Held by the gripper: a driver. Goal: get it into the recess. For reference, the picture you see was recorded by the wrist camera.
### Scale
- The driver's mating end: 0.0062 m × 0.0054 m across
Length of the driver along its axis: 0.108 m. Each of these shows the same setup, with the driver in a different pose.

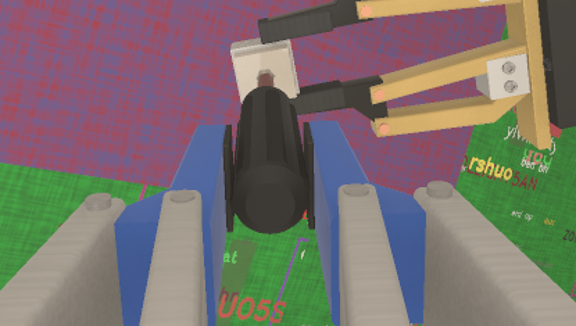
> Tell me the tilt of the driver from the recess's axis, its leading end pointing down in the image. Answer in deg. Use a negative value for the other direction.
0.0
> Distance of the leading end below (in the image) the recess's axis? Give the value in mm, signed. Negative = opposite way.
0
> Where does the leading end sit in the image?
(265, 80)

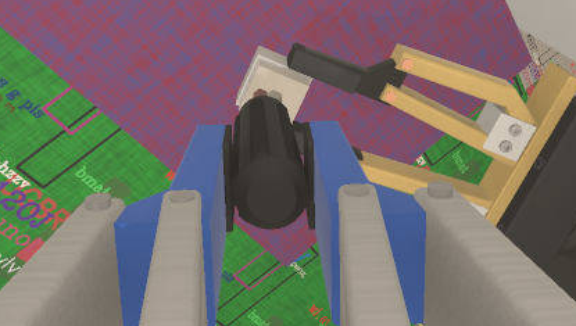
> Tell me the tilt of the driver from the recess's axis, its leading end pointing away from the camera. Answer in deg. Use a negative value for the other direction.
7.5
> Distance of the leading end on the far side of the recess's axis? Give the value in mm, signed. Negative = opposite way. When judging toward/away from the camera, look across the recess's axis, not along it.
-2
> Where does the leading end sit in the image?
(260, 95)
